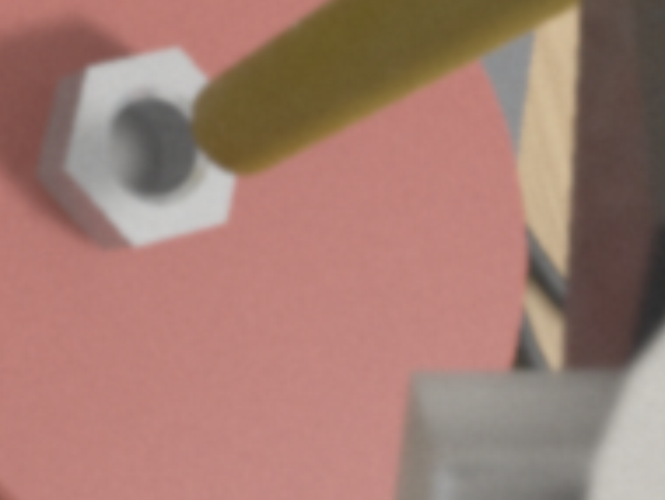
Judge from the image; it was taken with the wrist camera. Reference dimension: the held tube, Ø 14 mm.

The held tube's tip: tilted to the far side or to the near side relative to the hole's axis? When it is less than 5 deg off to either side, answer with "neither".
neither
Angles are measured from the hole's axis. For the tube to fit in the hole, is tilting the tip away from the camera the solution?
No
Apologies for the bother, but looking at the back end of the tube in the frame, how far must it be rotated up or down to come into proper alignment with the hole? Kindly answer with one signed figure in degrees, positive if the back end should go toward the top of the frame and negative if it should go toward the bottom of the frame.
-7°
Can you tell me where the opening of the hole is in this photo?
(157, 144)
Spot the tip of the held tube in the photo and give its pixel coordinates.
(238, 124)
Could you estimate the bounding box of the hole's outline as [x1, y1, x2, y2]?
[111, 95, 201, 195]
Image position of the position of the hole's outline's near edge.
(113, 156)
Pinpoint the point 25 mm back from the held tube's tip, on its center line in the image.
(316, 77)
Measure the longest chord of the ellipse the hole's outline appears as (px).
101
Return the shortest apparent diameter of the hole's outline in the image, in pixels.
89
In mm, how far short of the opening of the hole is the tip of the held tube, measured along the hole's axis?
24.5 mm
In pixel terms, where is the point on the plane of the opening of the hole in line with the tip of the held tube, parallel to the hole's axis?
(163, 144)
